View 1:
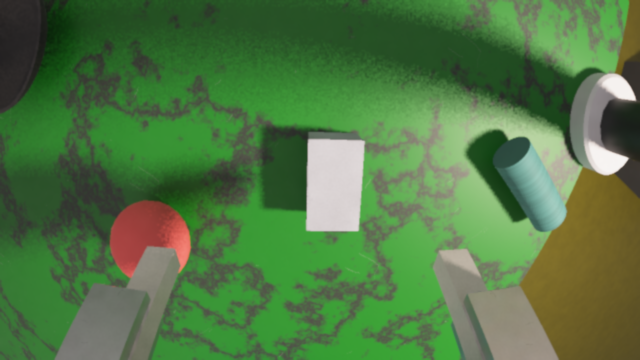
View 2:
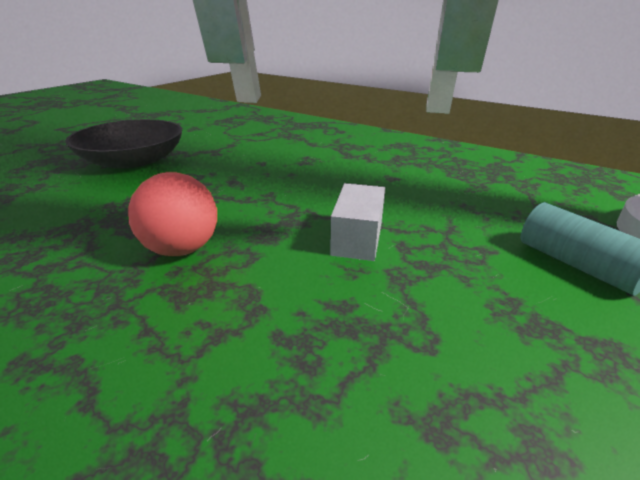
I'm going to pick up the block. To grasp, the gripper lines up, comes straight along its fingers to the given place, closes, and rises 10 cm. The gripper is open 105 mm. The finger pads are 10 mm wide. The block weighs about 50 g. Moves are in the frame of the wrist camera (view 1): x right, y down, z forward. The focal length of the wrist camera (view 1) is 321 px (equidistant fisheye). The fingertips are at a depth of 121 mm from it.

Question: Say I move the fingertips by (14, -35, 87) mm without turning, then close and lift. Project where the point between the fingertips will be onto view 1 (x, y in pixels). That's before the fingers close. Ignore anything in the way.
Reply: (333, 175)

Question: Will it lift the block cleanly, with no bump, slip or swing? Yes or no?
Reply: Yes

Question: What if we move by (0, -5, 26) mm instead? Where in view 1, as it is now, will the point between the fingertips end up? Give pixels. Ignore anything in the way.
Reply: (309, 237)

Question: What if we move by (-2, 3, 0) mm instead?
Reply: (301, 270)
